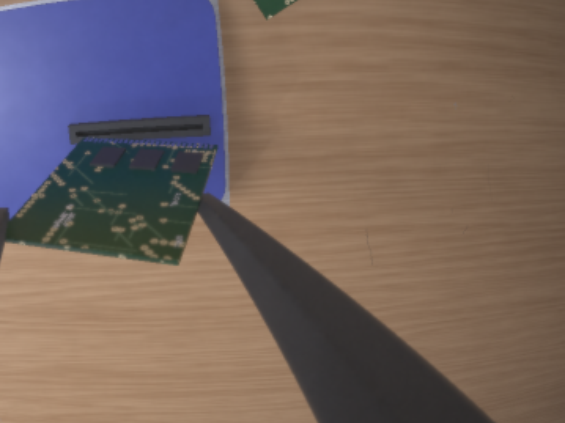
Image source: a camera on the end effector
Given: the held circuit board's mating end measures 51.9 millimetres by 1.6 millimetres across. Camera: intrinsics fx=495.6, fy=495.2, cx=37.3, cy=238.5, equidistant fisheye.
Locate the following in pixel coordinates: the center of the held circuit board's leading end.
(148, 142)
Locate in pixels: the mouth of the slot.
(138, 130)
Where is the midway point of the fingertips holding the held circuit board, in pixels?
(103, 207)
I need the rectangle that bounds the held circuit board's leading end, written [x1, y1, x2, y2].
[85, 137, 215, 148]
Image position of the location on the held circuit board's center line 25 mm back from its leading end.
(129, 172)
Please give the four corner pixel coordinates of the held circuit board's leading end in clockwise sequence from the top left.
(85, 137), (215, 144), (215, 148), (85, 141)
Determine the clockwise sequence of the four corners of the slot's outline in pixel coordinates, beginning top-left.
(75, 131), (203, 123), (203, 129), (76, 137)
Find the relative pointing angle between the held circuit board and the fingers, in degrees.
27
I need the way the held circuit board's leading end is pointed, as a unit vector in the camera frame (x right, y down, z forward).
[0.43, -0.56, 0.71]
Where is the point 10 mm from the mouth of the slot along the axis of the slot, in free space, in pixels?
(137, 135)
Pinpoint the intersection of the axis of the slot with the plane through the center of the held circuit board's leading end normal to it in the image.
(136, 139)
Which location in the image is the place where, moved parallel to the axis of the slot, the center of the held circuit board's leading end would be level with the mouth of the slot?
(149, 132)
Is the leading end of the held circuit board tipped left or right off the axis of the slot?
right
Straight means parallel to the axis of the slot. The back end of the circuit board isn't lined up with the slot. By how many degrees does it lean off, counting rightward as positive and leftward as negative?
-12°
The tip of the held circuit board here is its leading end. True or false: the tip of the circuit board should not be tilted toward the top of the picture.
True
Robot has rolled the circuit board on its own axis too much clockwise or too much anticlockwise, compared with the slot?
clockwise
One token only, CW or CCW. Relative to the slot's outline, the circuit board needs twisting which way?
CCW
